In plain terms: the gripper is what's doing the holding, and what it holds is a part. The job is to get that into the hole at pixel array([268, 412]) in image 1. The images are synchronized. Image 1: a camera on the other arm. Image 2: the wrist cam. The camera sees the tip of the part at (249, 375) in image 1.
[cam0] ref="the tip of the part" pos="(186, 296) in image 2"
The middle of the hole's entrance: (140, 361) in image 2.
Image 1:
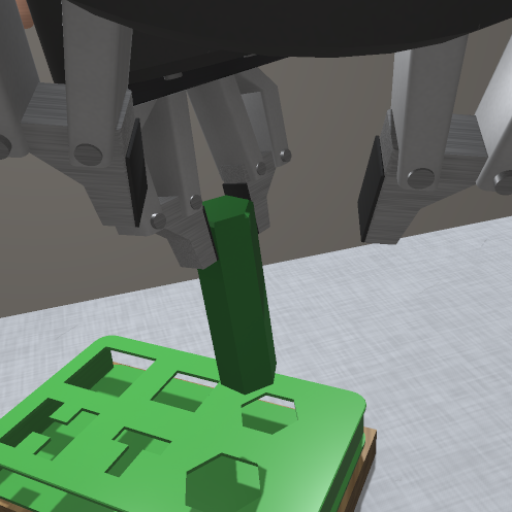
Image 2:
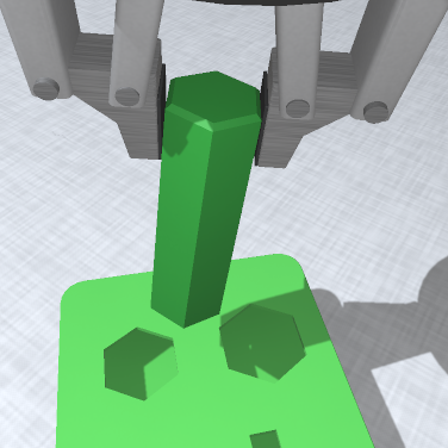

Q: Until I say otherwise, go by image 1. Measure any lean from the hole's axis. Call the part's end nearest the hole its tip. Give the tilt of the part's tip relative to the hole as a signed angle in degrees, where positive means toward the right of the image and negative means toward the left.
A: +4°

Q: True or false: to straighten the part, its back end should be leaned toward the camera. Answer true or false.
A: false

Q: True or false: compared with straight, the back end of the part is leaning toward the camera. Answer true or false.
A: true

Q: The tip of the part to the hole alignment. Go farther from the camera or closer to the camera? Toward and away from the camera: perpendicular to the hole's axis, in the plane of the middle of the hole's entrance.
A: Farther

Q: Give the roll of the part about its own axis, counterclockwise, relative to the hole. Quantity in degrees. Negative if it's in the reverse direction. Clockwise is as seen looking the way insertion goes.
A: -13
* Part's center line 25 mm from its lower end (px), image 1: (240, 323)
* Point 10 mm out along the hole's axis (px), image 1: (267, 393)
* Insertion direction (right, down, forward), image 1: [0.05, 0.91, 0.40]
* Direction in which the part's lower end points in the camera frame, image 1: [0.12, 0.88, 0.47]
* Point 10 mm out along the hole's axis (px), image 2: (138, 344)
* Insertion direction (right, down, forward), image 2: [-0.04, 0.78, 0.63]
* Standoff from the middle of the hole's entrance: 30.2 mm
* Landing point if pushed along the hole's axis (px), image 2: (187, 352)
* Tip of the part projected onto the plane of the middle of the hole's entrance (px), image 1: (254, 437)

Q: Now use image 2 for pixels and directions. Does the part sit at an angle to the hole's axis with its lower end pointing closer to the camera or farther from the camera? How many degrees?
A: 2 degrees farther
